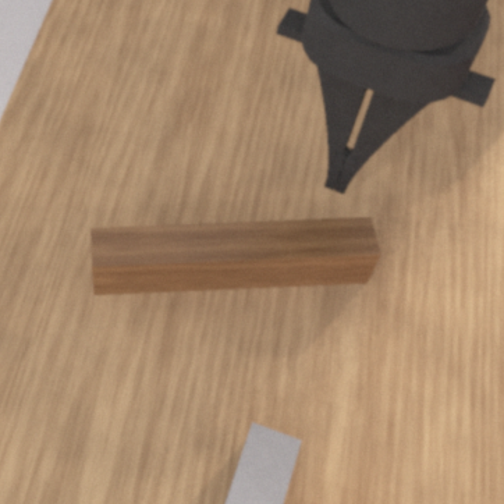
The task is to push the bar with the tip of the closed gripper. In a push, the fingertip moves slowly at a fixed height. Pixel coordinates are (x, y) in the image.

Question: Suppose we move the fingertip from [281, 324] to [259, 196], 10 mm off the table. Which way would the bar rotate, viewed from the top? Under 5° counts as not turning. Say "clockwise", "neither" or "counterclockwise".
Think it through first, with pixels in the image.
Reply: In the image, it goes mostly up.
The center of mass is at [231, 256]. Projected to the push's height, it's at [230, 260].
The push's line passes right of the center of mass.
Pushing up, right of the center of mass, turns it counterclockwise.
Answer: counterclockwise
